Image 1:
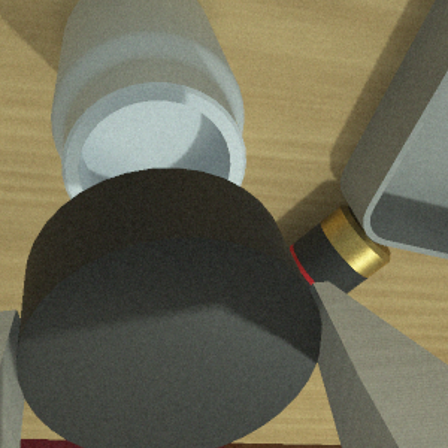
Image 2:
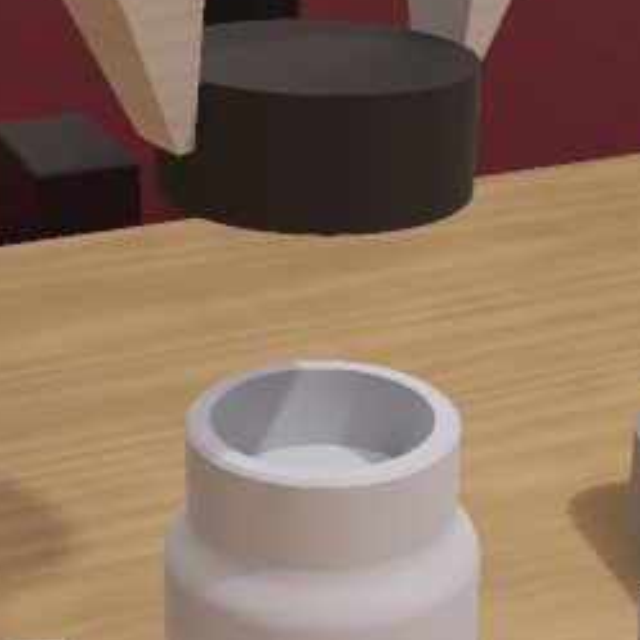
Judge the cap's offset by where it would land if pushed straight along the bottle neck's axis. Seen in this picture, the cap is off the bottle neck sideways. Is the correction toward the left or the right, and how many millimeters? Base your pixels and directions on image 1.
Toward the right, 2.2 mm
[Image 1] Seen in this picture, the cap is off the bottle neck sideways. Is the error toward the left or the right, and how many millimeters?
Toward the left, 2.2 mm
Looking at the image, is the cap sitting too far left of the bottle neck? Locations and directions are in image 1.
Yes
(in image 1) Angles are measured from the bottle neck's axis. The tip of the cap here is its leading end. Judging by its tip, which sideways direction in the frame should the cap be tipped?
Right
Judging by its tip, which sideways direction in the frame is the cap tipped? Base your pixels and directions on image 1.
Left
